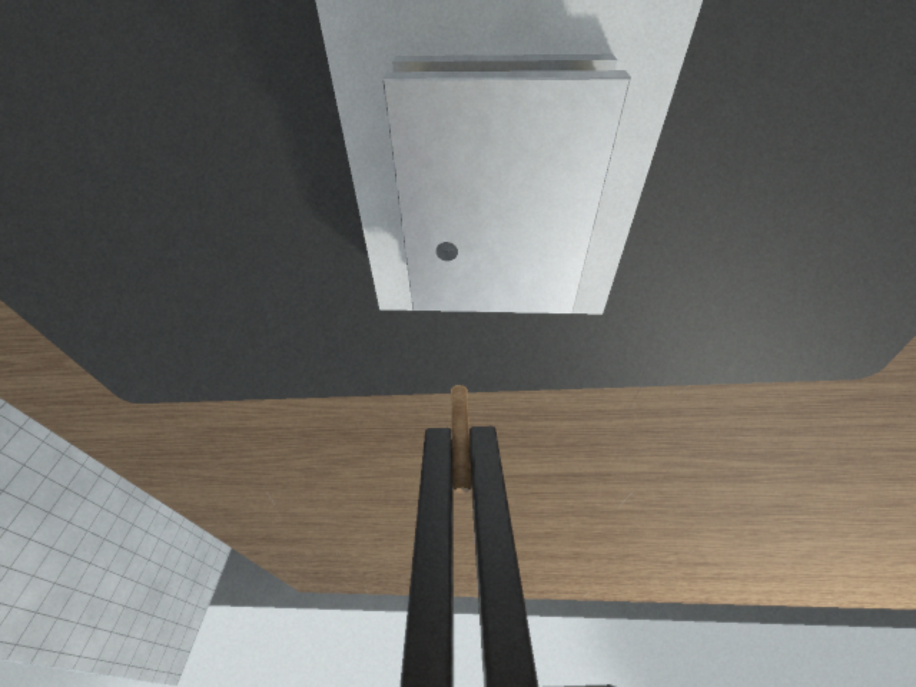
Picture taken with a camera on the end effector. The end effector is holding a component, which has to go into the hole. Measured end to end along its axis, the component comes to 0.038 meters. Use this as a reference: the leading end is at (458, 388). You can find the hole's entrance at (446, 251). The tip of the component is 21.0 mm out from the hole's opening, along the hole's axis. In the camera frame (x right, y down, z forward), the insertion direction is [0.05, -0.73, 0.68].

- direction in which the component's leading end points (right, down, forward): [-0.02, -0.74, 0.68]
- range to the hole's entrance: 13.7 cm
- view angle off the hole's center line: 35 degrees
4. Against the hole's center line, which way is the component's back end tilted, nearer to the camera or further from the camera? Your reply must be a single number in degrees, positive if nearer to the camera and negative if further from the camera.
0
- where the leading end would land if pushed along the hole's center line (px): (461, 345)
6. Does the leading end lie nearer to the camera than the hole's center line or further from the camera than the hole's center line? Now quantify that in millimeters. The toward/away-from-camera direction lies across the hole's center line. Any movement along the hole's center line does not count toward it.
43.4 mm further
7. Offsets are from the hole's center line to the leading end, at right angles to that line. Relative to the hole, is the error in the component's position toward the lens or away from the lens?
Away from the lens
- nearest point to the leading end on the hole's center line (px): (441, 294)
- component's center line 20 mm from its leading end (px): (460, 436)
